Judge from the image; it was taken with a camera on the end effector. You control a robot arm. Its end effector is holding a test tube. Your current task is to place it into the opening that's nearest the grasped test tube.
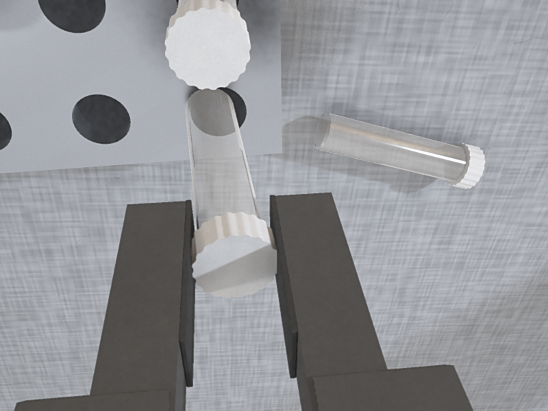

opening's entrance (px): (218, 112)
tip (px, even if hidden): (209, 108)
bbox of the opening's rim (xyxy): [190, 86, 246, 136]
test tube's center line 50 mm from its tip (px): (225, 202)
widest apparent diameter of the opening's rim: 56 px
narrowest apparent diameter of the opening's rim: 49 px
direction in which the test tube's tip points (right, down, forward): [-0.17, -0.62, 0.77]
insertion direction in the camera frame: [-0.10, -0.62, 0.78]
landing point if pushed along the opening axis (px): (209, 105)
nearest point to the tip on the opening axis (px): (218, 115)
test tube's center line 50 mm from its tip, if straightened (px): (210, 202)

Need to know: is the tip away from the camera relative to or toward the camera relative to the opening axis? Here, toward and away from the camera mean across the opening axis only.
toward

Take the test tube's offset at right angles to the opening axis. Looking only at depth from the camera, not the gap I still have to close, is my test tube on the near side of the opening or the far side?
It's on the near side.

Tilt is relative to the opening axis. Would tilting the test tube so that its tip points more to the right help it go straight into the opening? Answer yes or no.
yes

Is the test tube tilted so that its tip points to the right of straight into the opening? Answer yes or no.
no
